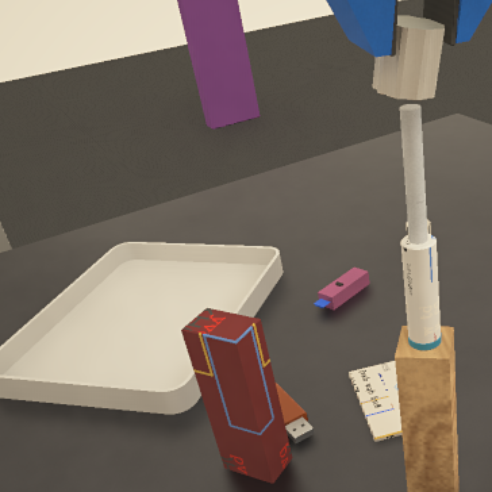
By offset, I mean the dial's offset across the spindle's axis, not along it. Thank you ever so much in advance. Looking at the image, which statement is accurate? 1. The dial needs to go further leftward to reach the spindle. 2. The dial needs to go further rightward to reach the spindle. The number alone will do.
2
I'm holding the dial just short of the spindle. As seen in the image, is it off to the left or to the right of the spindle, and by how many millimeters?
To the left, 2 mm
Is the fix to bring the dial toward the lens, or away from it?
Away from the lens, 6 mm.
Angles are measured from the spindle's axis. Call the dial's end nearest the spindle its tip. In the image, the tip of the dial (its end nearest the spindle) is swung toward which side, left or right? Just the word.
left
